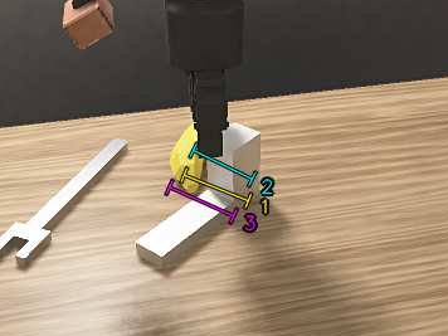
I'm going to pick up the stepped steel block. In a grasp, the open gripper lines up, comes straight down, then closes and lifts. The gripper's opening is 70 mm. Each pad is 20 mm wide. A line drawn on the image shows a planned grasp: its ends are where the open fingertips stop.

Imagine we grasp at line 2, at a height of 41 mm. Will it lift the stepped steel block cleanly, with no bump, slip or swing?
Yes
